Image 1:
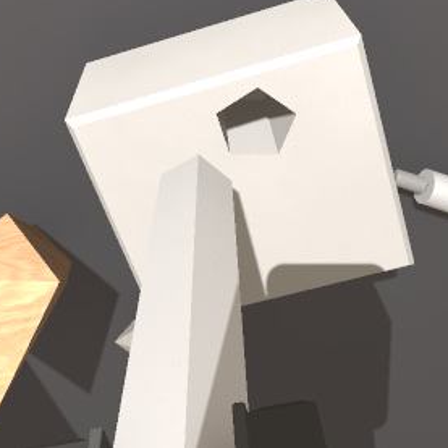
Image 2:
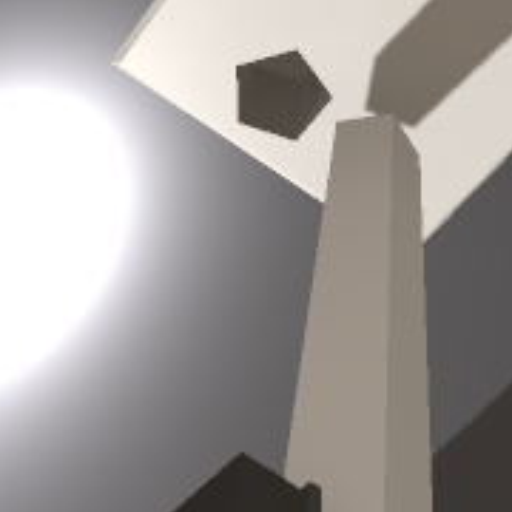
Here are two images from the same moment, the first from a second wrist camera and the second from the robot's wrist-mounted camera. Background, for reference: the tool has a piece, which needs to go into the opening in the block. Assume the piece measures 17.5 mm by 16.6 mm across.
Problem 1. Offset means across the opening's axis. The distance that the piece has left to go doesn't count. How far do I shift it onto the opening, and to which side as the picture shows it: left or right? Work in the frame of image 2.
18 mm to the left
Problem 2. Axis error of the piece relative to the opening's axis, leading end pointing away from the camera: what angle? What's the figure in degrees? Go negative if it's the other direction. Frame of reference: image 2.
-6
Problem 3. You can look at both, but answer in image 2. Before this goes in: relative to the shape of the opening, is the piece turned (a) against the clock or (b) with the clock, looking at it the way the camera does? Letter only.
b
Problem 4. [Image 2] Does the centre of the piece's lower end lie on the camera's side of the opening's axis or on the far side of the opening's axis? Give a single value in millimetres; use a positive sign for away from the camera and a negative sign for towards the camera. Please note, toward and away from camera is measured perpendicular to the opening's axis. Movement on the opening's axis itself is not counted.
6
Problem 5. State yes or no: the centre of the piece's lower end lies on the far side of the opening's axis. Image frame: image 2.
Yes
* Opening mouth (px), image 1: (255, 125)
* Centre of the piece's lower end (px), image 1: (195, 188)
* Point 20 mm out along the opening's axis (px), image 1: (265, 169)
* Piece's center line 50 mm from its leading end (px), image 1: (187, 333)
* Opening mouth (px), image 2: (280, 95)
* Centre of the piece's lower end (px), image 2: (372, 149)
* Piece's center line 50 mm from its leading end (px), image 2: (358, 366)
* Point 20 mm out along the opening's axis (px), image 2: (272, 142)
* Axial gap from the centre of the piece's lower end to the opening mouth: 11 mm
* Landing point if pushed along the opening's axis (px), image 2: (369, 124)
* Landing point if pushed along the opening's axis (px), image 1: (194, 163)
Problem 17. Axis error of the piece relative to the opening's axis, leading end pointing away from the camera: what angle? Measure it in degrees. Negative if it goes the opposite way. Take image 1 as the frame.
8
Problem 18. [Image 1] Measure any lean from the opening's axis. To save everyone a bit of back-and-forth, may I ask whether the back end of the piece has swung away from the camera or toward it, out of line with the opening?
Toward
